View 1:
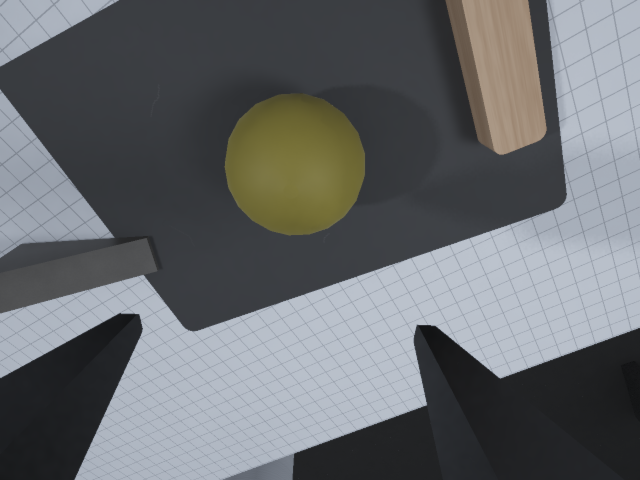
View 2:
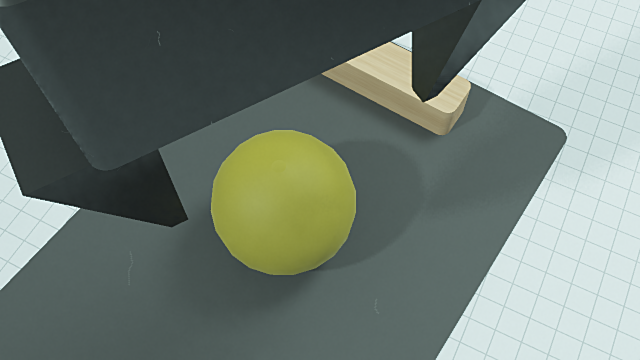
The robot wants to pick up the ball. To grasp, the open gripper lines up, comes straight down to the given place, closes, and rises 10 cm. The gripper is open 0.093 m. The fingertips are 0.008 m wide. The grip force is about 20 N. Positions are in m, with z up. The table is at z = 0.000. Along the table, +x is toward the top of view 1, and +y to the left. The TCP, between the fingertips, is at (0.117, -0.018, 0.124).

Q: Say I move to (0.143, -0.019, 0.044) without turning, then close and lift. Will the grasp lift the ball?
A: Yes.

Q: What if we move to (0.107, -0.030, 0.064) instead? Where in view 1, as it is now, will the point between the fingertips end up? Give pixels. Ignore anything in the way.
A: (316, 260)

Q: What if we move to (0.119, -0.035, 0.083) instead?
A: (326, 258)

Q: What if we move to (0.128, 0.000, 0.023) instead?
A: (264, 191)

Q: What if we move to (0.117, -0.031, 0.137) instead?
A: (316, 353)
